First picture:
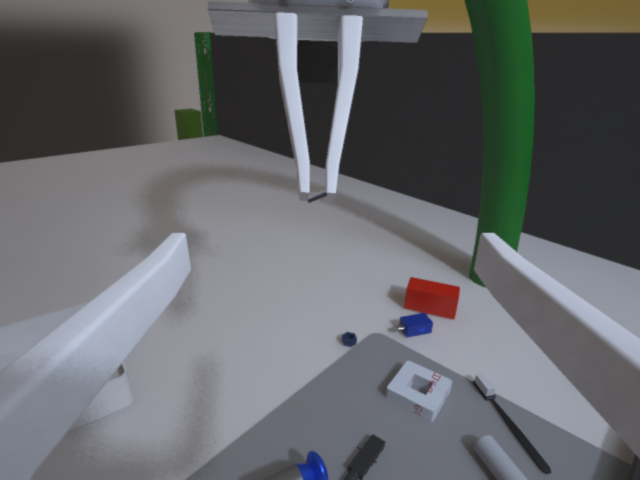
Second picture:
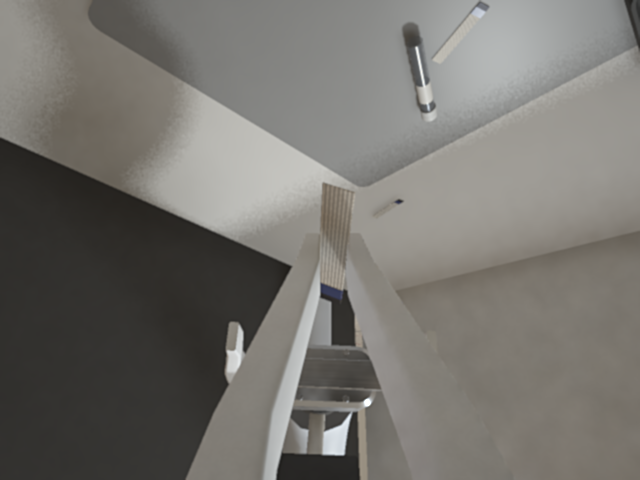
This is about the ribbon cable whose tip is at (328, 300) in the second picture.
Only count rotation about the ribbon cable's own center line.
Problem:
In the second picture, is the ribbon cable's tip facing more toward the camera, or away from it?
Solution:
away
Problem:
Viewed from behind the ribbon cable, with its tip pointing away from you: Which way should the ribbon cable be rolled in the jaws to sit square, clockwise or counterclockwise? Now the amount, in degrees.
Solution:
23 degrees counterclockwise
